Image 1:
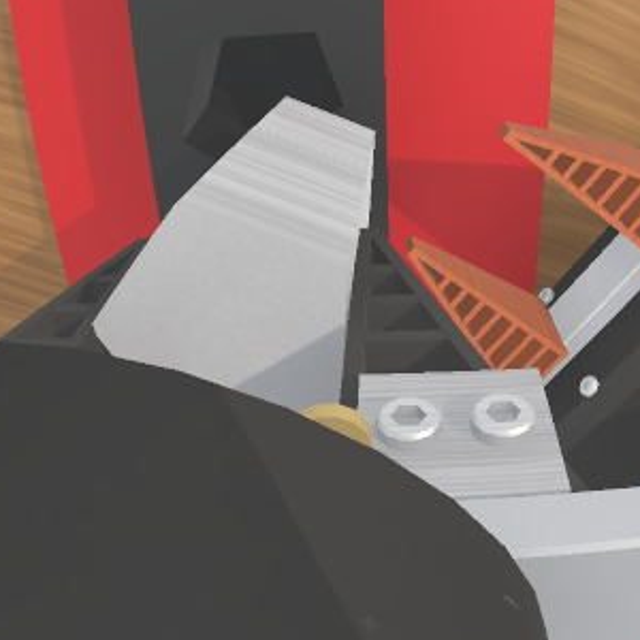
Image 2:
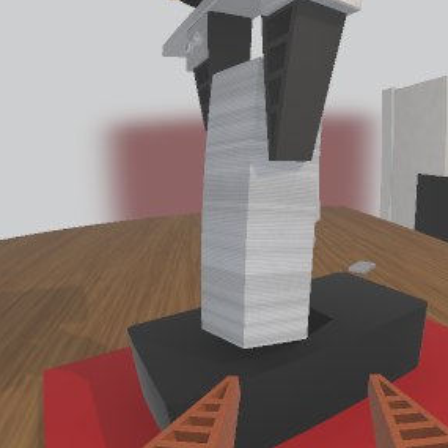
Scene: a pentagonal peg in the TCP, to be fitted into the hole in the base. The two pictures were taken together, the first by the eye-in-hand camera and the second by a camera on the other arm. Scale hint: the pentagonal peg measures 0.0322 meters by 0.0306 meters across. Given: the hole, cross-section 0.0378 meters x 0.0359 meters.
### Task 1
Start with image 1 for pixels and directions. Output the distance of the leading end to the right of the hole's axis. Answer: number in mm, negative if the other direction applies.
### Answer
12.6
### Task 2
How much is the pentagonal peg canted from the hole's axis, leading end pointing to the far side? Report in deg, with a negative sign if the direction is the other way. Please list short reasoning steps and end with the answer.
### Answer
If it were straight, the pentagonal peg would be seen about 22° from end-on
It's seen about 16° from end-on
Its tail end leans 22 - 16 = 6° to the near side, so its leading end points to the far side
Answer: 6
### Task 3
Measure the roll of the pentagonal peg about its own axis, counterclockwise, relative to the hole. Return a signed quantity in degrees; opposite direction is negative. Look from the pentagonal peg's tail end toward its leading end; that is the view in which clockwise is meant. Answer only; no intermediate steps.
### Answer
-24
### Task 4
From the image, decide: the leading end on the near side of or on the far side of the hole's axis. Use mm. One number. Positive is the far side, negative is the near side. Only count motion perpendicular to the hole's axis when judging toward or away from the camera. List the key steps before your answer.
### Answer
Image 1: leading end at (307, 172), hole at (264, 109)
Image 2: leading end at (256, 327), hole at (277, 319)
Let g be the gap along the axis, d the offset away from image 1's camera, and s the offset to the right in image 1
s ≈ 12.6 mm
In image 1 it looks 8.8 mm out along the axis: 0.31 g + 0.94 d - 0.13 s = 8.8
In image 2 it looks -2.3 mm out along the axis: 0.9 g - 0.09 d - 0.42 s = -2.3
Solving: g = 4.3 mm, d = 9.7 mm
Answer: 9.7
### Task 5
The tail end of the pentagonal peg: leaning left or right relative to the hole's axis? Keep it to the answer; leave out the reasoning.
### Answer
Left
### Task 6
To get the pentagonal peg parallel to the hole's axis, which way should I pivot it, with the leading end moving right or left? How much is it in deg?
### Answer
Left, 5°
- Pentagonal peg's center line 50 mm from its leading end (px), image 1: (264, 257)
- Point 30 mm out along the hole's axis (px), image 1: (243, 158)
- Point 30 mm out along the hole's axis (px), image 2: (274, 235)
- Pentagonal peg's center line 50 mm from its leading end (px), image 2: (263, 161)
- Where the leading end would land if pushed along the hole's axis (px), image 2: (257, 339)
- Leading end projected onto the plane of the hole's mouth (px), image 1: (309, 164)
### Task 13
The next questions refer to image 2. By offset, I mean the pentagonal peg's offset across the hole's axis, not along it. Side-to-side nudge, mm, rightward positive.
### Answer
7.0 mm
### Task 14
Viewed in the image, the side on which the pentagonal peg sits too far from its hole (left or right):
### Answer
Left
